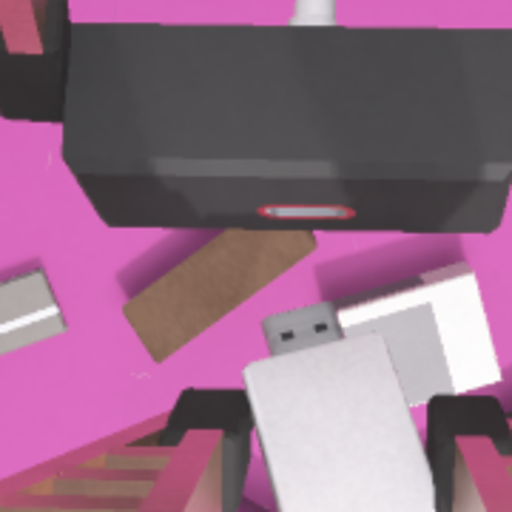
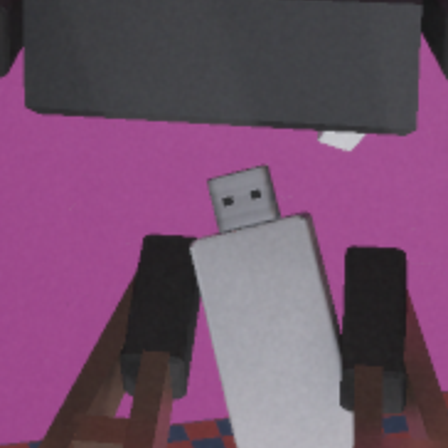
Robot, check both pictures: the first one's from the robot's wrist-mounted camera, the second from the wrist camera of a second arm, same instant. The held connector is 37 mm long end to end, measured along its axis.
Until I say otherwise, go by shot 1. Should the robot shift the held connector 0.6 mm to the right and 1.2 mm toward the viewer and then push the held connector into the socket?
Not yet. Tilt the held connector's rear end 16° to the left and 22° away from the viewer, pivoting on its tip. Then make that move, and push it straight in.
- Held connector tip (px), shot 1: (297, 313)
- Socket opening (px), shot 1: (306, 211)
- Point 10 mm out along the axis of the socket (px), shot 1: (303, 300)
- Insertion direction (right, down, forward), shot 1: [0.02, -0.97, 0.23]
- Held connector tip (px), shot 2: (237, 171)
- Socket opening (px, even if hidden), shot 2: (242, 92)
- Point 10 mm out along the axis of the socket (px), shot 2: (241, 167)
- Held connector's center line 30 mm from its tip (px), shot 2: (295, 411)
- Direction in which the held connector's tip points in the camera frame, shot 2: [-0.24, -0.95, 0.18]
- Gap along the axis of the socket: 11.1 mm
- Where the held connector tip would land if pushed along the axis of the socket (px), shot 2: (237, 88)
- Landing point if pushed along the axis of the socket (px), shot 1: (300, 214)
